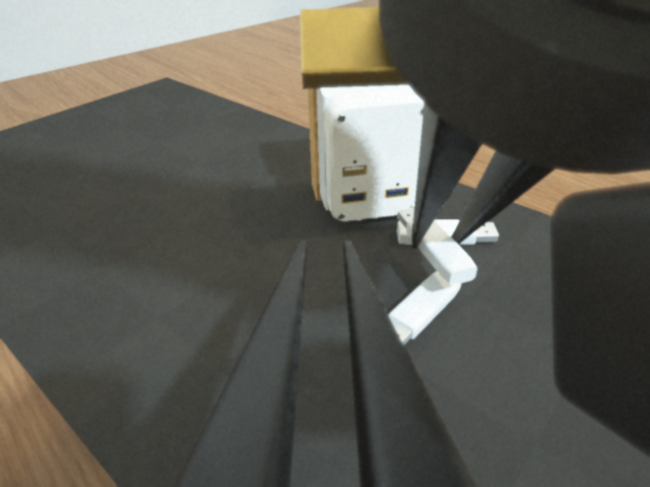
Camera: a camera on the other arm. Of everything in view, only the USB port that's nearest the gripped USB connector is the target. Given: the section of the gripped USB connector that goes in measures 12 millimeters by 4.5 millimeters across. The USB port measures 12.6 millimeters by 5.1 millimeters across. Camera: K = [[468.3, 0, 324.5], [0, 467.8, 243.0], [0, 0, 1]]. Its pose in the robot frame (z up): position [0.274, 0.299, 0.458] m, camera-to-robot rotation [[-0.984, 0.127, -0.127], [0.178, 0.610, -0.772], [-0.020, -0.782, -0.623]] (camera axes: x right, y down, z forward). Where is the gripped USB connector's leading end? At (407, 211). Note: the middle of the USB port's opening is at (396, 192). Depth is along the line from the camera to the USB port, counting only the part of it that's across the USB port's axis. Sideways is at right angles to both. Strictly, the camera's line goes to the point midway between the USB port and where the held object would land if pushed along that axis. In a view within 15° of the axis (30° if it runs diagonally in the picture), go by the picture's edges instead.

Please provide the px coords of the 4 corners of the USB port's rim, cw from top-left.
(385, 189), (408, 187), (407, 195), (385, 197)
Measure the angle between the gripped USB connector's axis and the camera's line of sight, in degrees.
44 deg
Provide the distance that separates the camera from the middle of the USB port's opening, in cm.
25.9 cm
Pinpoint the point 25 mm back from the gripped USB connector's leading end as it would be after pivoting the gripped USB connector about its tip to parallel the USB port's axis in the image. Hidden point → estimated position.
(424, 241)
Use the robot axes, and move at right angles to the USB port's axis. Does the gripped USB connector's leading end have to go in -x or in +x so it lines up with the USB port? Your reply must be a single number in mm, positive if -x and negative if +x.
0.1
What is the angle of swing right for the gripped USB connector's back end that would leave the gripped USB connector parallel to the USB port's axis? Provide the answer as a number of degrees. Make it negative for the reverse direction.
-8
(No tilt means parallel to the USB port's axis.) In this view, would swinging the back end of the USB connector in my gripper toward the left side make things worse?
No
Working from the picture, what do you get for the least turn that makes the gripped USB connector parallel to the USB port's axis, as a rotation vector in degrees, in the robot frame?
[-1, 0, -8]
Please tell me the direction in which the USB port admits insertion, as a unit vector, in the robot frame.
[0.00, -1.00, 0.00]
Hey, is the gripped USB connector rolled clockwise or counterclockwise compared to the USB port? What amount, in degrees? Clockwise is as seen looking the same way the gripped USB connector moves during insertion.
0 deg
